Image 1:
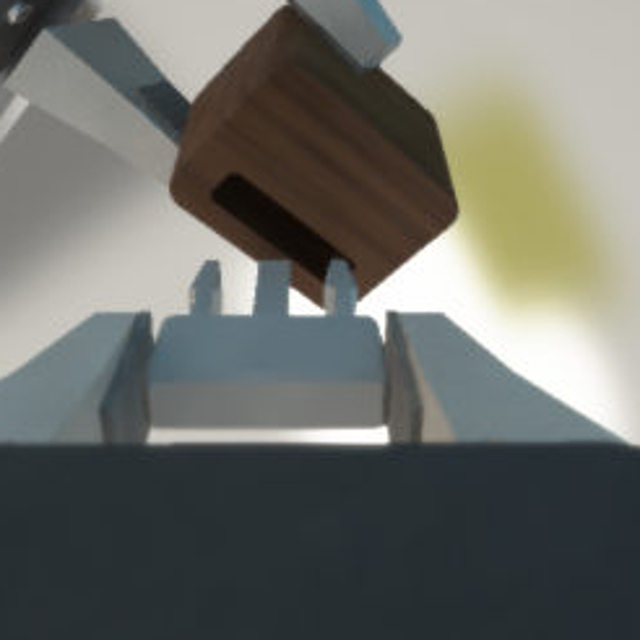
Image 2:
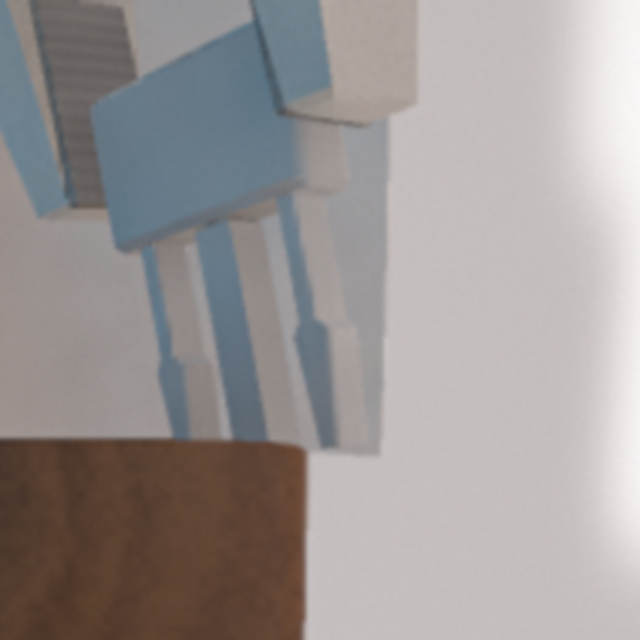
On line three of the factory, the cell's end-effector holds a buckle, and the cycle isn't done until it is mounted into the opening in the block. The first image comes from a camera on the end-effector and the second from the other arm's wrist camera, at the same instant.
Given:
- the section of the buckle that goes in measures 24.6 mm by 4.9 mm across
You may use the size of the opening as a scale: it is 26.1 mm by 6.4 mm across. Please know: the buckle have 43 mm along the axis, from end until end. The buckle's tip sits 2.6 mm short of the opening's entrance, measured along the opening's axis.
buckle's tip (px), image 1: (274, 274)
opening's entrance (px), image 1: (284, 231)
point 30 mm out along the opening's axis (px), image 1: (278, 355)
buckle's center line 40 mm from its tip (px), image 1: (266, 392)
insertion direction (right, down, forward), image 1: [0.00, -0.71, 0.70]
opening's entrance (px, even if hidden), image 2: (214, 476)
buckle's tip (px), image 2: (270, 457)
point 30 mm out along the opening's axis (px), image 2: (220, 197)
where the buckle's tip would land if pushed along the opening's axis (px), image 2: (269, 482)
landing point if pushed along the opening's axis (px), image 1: (275, 264)
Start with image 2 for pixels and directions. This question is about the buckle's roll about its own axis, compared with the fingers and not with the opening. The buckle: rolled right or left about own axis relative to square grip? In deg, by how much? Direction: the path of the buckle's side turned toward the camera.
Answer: 0.0°
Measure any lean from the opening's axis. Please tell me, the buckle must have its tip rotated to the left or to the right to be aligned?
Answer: To the left.
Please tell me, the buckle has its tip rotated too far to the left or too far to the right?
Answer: Too far to the right.
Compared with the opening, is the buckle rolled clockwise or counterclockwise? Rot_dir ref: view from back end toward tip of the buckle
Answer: counterclockwise
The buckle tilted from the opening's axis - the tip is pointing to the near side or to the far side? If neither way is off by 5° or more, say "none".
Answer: far side
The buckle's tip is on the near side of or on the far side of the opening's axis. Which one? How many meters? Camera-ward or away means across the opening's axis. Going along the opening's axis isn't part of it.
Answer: far side, 0.003 m
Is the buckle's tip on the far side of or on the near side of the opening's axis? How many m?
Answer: far side, 0.003 m
